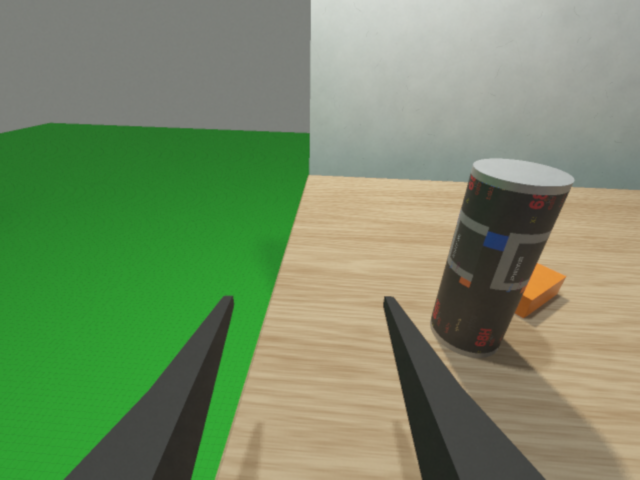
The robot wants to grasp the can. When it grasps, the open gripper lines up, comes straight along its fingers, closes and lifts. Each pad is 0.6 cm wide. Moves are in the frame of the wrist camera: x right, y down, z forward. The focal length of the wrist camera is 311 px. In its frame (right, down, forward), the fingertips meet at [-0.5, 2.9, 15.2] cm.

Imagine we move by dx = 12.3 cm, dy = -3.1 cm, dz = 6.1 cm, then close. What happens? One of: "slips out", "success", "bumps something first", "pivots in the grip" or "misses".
success
